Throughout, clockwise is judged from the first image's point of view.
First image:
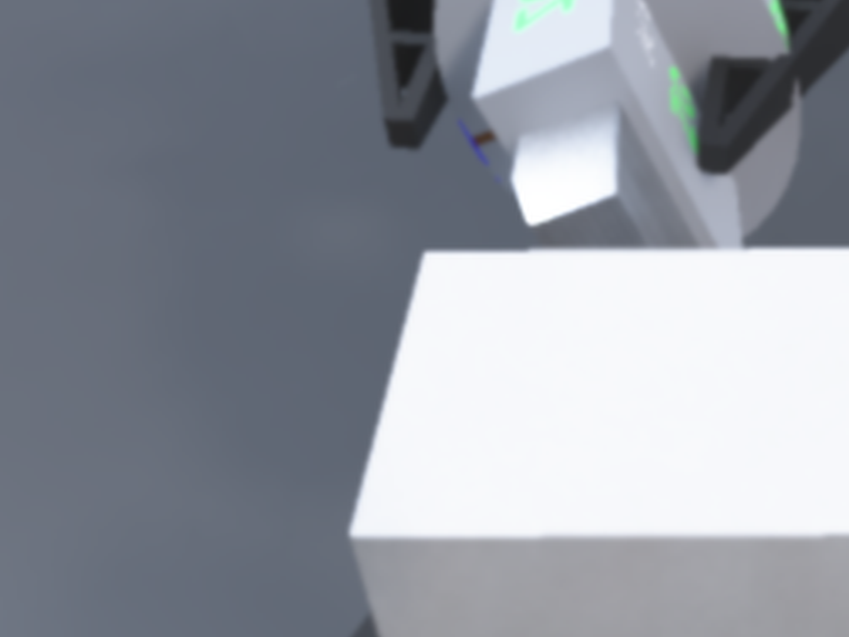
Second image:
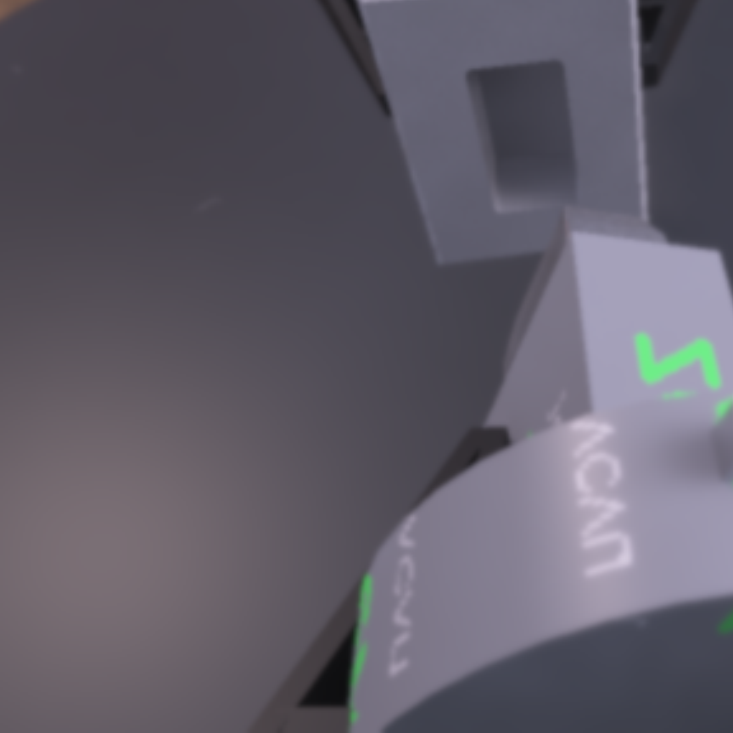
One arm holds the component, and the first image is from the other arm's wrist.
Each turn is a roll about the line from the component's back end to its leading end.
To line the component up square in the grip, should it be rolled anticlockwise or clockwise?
clockwise

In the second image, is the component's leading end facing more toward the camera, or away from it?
away
